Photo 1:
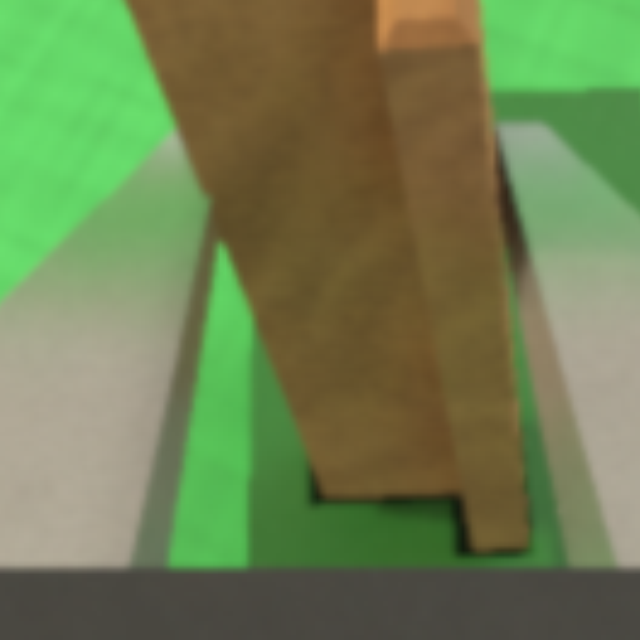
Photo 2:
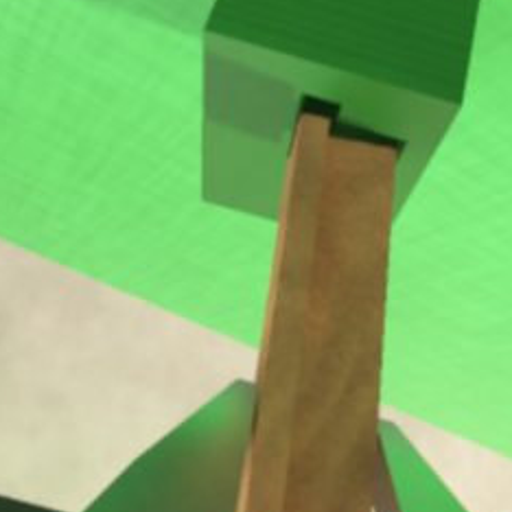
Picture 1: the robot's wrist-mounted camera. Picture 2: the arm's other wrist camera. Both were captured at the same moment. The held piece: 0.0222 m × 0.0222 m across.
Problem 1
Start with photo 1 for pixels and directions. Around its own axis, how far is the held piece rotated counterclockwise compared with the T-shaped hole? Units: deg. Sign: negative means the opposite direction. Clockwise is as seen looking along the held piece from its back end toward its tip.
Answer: -1.4
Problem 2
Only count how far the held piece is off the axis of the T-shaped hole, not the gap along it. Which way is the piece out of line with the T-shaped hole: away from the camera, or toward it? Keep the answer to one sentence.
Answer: It is out of line toward the camera.
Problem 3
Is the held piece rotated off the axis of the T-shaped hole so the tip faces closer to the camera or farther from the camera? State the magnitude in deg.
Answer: farther, 1.1°
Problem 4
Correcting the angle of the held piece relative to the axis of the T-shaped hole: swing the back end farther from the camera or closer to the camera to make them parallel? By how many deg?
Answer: farther, 1.1°
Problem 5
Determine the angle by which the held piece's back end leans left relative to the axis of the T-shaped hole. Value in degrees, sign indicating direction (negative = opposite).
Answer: 6.8
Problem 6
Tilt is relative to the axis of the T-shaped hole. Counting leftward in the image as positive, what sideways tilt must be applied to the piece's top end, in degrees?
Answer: -6.8°
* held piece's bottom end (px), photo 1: (423, 449)
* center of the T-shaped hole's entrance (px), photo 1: (415, 441)
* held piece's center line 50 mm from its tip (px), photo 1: (377, 254)
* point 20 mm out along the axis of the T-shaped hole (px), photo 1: (421, 375)
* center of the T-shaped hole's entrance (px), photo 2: (346, 142)
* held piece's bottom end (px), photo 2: (342, 149)
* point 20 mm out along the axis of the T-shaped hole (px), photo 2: (327, 216)
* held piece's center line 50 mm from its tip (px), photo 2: (319, 365)
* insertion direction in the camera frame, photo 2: [0.23, -0.87, 0.43]
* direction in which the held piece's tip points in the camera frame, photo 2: [0.11, -0.90, 0.43]
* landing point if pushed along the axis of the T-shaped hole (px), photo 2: (345, 136)
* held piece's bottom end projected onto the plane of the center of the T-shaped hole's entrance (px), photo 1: (422, 460)
